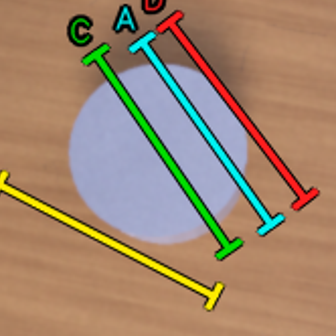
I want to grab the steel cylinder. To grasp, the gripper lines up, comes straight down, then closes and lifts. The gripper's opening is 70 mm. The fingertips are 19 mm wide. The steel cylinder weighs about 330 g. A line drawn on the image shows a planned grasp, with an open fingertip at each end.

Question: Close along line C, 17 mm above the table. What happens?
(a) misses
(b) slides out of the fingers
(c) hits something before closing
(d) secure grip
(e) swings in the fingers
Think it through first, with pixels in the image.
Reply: Open fingertips: (96, 54) and (229, 249)
Way in: clear.
The fingers overlap it by 5 mm from their tips.
Width at the pads: 48 mm
Once gripped, the pads press on it head-on.
Weight: about 330 g
Center of mass: (163, 156), 0 mm horizontally from the middle of where it's gripped
The pads can hold that.
Answer: d
